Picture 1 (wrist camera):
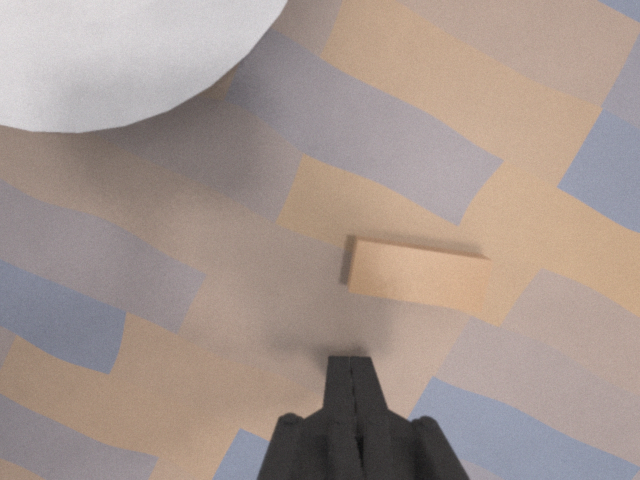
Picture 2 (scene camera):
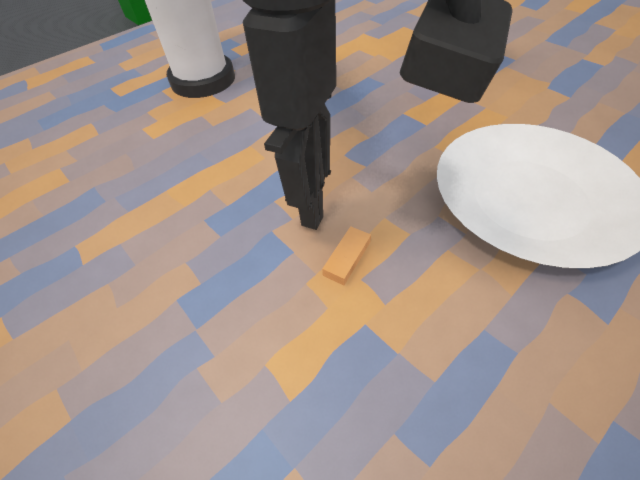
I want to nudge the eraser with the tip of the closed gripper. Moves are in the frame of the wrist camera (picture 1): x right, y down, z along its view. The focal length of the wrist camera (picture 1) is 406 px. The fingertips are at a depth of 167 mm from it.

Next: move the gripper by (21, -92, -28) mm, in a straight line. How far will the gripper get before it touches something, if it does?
About 28 mm
